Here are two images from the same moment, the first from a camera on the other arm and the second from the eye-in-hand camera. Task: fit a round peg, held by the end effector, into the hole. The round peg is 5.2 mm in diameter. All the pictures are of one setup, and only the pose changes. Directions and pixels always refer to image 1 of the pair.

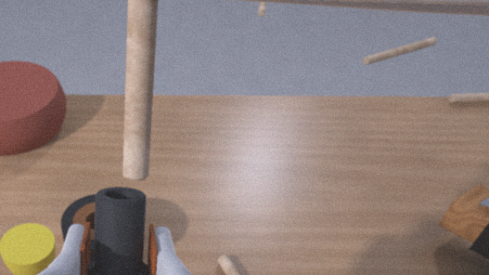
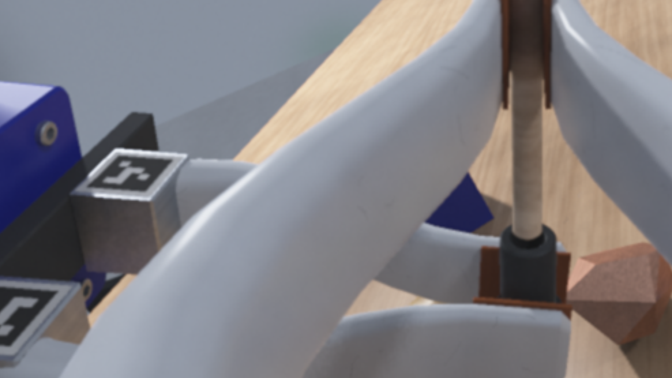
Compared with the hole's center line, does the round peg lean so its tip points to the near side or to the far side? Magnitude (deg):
0°

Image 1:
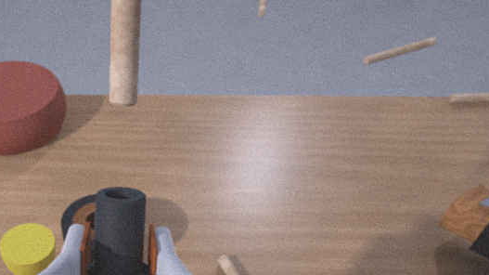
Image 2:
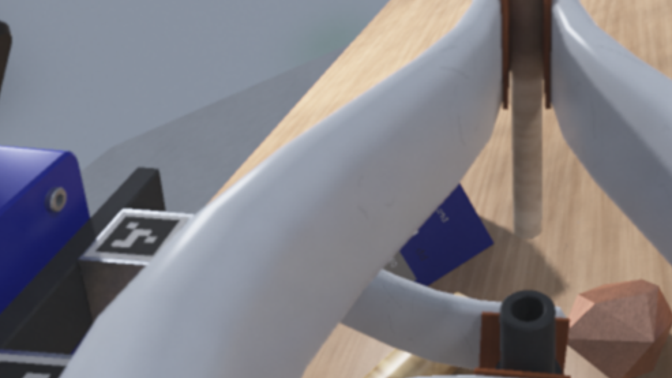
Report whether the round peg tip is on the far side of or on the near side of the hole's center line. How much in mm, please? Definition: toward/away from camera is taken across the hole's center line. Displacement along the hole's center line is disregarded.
0.0 mm
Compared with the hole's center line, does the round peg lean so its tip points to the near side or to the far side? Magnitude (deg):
0°

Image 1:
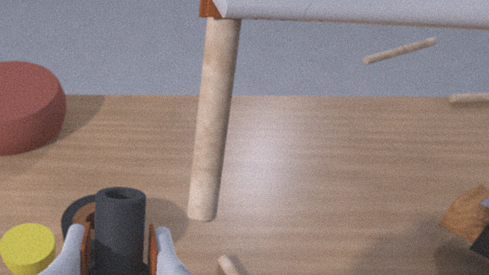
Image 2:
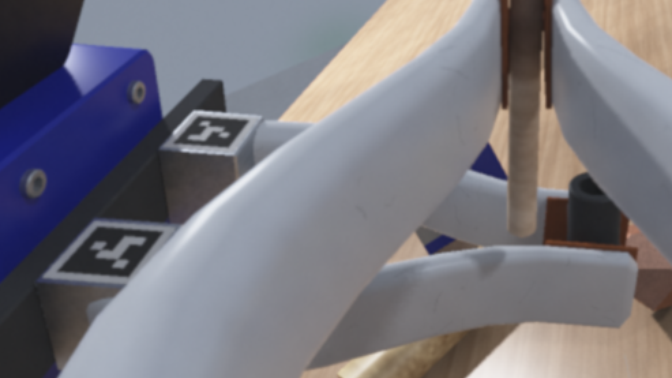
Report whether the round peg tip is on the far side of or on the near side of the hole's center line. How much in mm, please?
Near side, 12.5 mm
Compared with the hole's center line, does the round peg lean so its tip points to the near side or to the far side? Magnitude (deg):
Near side, 2°

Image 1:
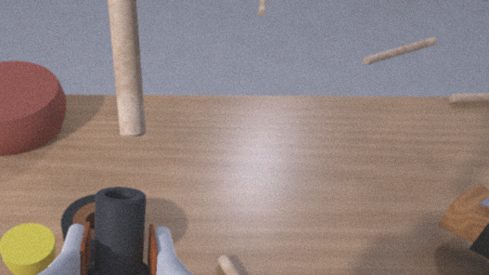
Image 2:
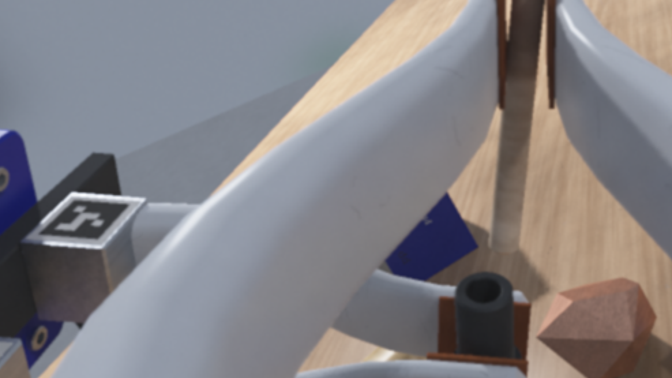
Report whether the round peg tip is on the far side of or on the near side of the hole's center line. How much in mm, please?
Far side, 3.8 mm
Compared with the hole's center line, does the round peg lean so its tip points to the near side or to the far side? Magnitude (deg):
Near side, 5°

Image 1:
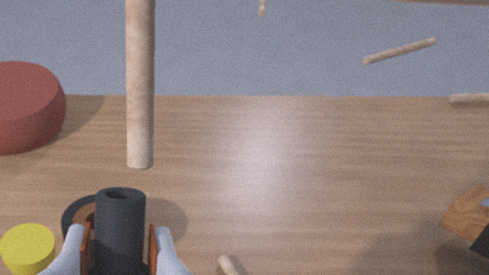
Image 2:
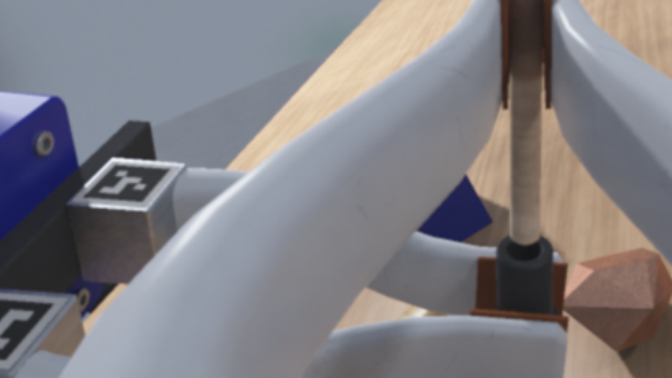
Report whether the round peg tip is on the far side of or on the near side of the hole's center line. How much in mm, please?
Far side, 0.3 mm
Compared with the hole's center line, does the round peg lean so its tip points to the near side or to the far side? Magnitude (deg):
0°

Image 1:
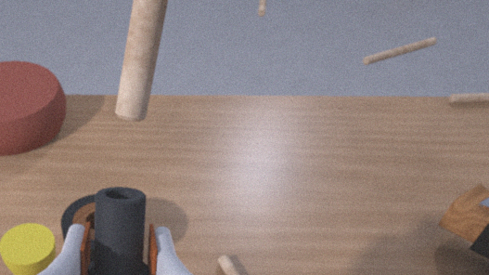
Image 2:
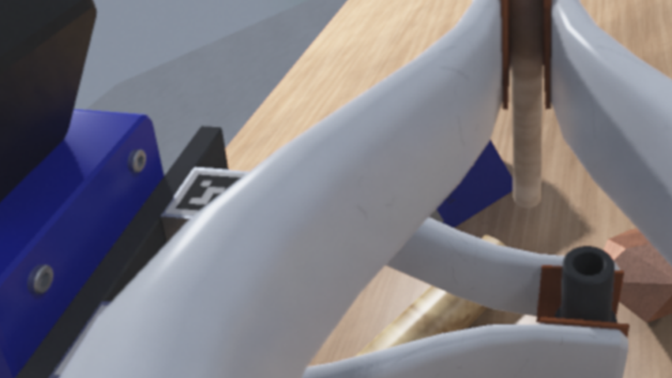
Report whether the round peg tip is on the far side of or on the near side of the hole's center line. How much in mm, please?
Near side, 12.0 mm
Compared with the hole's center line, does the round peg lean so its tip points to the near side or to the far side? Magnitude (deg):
0°
